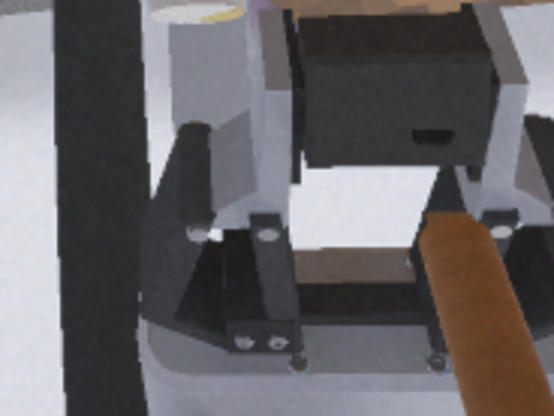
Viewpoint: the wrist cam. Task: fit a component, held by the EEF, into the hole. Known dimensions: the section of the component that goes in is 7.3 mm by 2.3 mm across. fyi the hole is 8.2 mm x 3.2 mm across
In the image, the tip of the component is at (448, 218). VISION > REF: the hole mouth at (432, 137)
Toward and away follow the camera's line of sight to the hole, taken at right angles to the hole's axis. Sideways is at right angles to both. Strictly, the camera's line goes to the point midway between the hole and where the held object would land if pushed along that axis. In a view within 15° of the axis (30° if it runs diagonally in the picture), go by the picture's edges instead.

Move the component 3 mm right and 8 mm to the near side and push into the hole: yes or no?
No. That move goes the wrong way. Swing the component's tail end 3.6° to the far side, pivoting on its leading end. Move the component 3 mm right and 8 mm to the far side. Then slide it straight in.
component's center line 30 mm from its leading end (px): (500, 378)
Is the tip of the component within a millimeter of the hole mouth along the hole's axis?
no
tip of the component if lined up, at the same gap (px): (479, 253)
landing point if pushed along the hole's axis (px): (406, 106)
